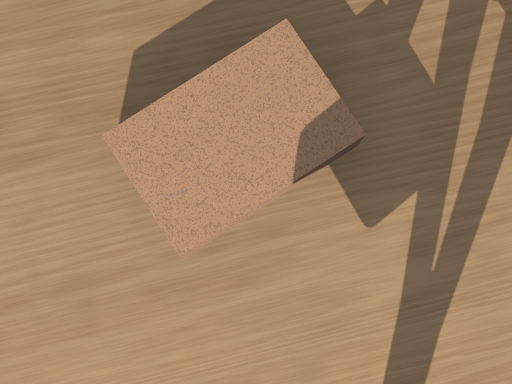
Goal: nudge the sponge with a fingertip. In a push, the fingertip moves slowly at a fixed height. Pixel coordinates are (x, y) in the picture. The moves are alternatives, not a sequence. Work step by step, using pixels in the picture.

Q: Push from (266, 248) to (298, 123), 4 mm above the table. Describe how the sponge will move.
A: Center of mass: (234, 140)
Looking along the push, its line passes 28 mm right of the center of mass.
Pushing on the right turns it counterclockwise.
Answer: It slides, and turns counterclockwise by about 25° (seen from above).

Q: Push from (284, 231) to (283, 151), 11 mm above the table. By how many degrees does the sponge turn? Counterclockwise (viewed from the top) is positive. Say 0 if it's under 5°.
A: Center of mass: (234, 140)
Looking along the push, its line passes 24 mm right of the center of mass.
Pushing on the right turns it counterclockwise.
Answer: 22

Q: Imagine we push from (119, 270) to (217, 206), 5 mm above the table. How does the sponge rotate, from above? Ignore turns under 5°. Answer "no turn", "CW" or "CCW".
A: Center of mass: (234, 140)
Looking along the push, its line passes 22 mm right of the center of mass.
Pushing on the right turns it counterclockwise.
Answer: CCW

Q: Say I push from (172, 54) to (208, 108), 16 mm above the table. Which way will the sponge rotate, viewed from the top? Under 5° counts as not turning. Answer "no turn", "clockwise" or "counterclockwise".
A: Center of mass: (234, 140)
Looking along the push, its line passes 2 mm right of the center of mass.
That leaves almost no lever to turn it.
Answer: no turn

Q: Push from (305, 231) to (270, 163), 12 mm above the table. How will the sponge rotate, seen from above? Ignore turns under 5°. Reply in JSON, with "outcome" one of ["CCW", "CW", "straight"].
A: Center of mass: (234, 140)
Looking along the push, its line passes 11 mm right of the center of mass.
Pushing on the right turns it counterclockwise.
Answer: {"outcome": "CCW"}
